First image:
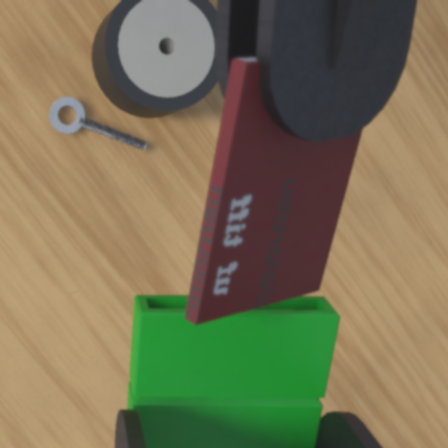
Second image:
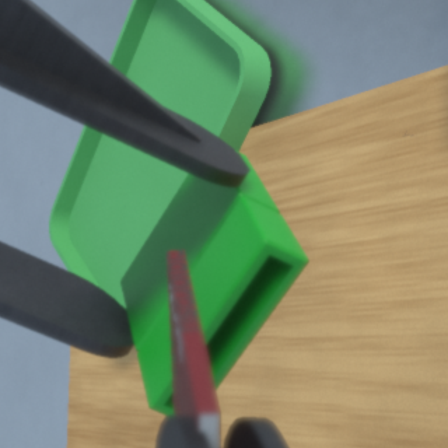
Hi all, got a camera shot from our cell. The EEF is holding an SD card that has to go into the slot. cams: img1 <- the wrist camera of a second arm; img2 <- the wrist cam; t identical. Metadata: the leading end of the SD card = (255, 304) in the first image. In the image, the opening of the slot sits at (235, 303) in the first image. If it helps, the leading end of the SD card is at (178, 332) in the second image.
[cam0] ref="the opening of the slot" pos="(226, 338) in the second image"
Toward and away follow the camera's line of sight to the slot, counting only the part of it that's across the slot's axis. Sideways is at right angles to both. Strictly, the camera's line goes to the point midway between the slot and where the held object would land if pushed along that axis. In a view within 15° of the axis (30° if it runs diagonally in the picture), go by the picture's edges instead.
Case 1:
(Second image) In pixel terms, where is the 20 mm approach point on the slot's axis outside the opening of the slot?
(261, 428)
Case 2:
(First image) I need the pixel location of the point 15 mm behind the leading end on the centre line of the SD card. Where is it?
(279, 198)
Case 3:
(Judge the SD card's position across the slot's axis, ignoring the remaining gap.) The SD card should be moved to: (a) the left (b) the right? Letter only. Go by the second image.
b
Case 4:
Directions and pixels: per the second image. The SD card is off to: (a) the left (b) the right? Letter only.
a
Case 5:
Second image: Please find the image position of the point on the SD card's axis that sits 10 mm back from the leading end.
(187, 379)
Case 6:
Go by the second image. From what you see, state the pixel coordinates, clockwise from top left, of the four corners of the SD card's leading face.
(166, 250), (184, 249), (189, 407), (173, 408)
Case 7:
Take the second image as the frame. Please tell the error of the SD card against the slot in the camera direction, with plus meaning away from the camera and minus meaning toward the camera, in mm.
-5.1 mm
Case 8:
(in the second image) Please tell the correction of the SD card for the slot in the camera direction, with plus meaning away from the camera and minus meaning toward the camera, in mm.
+5.1 mm
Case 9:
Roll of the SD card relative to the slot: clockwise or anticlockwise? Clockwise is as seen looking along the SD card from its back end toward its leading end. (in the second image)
anticlockwise
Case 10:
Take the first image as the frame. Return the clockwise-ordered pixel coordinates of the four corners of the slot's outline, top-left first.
(145, 297), (318, 299), (327, 310), (148, 308)
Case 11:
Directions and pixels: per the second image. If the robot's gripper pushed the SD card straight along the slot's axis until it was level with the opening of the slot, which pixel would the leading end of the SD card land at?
(174, 318)
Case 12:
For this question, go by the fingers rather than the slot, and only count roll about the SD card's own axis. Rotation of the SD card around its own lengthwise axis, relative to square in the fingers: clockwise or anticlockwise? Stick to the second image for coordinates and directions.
anticlockwise
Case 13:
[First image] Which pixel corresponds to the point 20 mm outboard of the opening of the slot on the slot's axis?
(252, 169)
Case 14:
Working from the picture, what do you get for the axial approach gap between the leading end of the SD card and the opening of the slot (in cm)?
0.35 cm
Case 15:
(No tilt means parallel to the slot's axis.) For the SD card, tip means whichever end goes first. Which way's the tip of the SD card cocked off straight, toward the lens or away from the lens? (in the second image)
Toward
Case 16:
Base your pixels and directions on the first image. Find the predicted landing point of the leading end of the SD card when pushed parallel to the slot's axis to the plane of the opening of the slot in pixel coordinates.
(252, 328)
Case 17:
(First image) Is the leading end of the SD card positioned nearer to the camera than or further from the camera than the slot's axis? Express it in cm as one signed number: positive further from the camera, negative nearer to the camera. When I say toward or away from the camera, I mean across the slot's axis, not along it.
-0.70
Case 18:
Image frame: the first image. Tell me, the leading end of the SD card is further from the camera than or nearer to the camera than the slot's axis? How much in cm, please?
nearer, 0.70 cm
